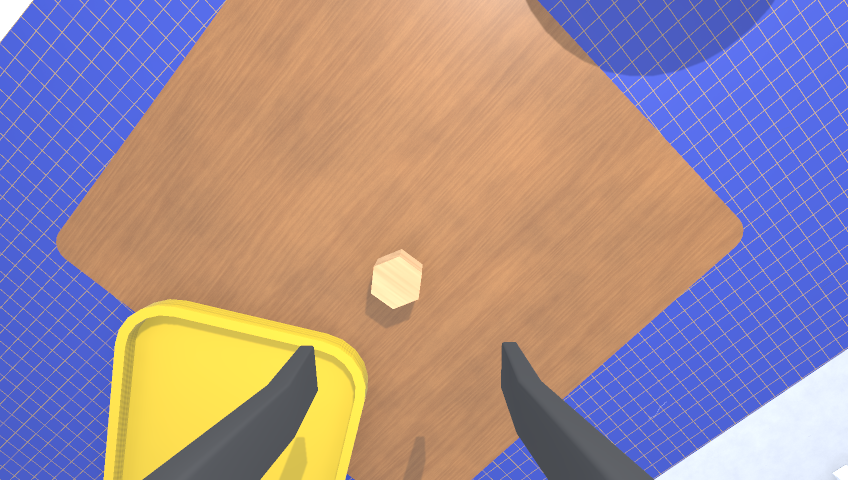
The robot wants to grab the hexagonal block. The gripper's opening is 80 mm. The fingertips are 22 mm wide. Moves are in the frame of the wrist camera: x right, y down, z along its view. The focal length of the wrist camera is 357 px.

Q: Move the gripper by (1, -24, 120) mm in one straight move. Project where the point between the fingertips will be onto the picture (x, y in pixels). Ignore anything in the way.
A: (416, 280)

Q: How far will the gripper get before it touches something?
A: About 118 mm

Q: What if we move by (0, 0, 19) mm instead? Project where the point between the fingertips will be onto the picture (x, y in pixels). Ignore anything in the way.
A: (410, 353)

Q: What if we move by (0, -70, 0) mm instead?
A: (408, 205)

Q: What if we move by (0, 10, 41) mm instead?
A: (411, 359)

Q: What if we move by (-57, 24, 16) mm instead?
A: (290, 406)

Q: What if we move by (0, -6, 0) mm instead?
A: (408, 354)

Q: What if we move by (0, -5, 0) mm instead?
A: (408, 356)

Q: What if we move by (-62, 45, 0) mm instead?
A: (264, 472)
